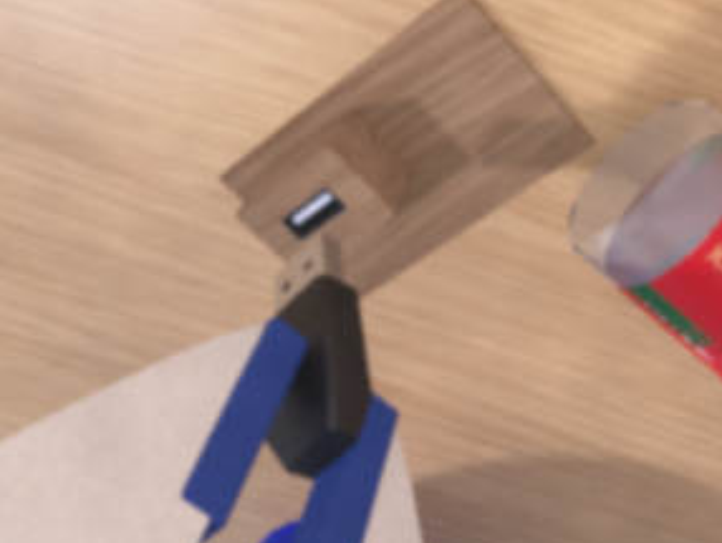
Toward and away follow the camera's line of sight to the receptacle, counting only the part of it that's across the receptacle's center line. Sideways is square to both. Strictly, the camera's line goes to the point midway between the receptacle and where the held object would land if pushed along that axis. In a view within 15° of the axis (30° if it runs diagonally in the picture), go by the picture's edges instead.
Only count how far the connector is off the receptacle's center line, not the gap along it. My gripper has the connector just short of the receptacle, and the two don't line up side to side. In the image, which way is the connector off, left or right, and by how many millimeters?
Right, 3.4 mm
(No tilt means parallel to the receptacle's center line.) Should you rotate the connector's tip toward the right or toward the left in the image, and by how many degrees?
Toward the right, 23°
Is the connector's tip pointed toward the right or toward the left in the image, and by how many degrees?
Toward the left, 23°
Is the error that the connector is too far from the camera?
No
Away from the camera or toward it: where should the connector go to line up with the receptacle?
Away from it
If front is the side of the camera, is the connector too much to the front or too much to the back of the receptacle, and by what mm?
Too much to the front, 5.4 mm.
